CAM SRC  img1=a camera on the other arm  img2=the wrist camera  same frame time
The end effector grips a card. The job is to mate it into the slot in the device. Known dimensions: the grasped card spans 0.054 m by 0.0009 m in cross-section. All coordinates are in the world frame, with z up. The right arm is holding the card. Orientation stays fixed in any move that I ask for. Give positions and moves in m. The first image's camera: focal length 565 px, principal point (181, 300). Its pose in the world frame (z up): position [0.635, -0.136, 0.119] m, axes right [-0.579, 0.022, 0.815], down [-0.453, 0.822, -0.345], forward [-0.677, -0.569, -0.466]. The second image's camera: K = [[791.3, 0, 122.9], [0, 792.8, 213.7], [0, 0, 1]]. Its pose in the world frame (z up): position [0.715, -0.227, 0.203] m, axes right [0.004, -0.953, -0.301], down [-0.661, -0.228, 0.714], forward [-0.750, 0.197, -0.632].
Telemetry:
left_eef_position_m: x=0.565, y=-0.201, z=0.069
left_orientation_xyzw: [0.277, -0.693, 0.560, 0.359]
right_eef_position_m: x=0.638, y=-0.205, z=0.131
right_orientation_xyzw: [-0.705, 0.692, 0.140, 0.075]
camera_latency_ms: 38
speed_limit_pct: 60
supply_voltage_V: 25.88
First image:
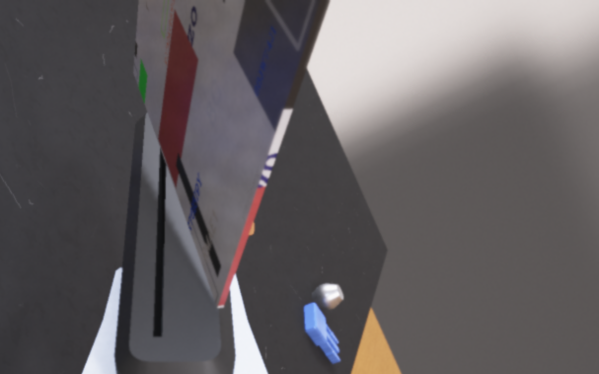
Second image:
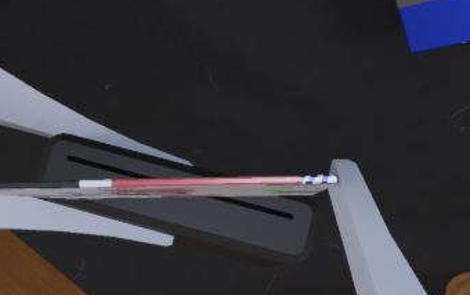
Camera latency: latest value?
38 ms
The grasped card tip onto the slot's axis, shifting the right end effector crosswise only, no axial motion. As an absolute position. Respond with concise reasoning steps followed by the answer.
Now at x=0.638, y=-0.205, z=0.131
Move by x=0.001, y=0.003, z=-0.001
x: 0.638 + 0.001 = 0.639
y: -0.205 + 0.003 = -0.202
z: 0.131 - 0.001 = 0.130
So: x=0.639, y=-0.202, z=0.130
